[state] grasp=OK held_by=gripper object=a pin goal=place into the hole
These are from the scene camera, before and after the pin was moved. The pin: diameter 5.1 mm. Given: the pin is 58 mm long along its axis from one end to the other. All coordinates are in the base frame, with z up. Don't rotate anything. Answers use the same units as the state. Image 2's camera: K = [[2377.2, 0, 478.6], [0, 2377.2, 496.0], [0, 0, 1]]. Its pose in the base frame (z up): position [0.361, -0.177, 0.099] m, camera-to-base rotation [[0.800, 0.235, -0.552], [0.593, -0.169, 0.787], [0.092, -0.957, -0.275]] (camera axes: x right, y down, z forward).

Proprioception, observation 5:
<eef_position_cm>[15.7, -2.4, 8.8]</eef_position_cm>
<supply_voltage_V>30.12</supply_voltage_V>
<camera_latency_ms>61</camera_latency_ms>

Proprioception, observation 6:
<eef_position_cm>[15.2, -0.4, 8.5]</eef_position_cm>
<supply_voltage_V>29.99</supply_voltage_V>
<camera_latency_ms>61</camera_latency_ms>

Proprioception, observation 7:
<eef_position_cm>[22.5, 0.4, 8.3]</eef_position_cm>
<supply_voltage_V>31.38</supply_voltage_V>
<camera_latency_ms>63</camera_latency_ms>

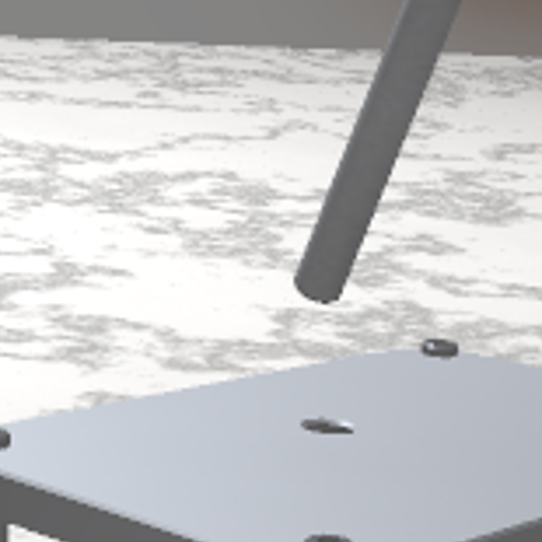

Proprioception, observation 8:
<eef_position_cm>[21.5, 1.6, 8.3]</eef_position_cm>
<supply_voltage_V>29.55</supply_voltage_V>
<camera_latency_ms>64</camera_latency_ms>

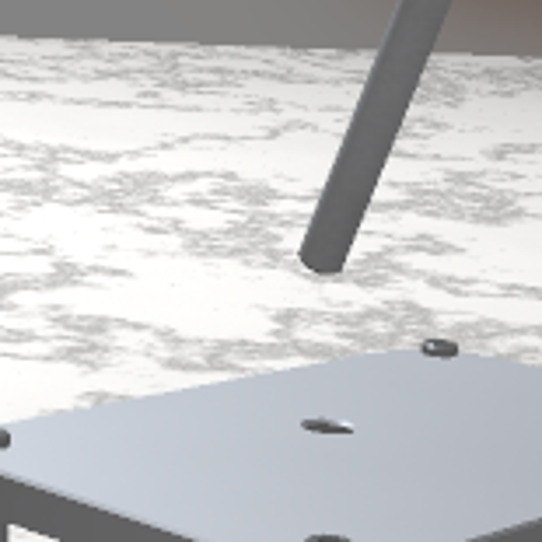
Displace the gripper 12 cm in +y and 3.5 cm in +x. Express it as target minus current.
[3.5, 12.0, 0.0]

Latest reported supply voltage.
29.55 V

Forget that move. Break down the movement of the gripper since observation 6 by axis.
[6.3, 2.0, -0.2]
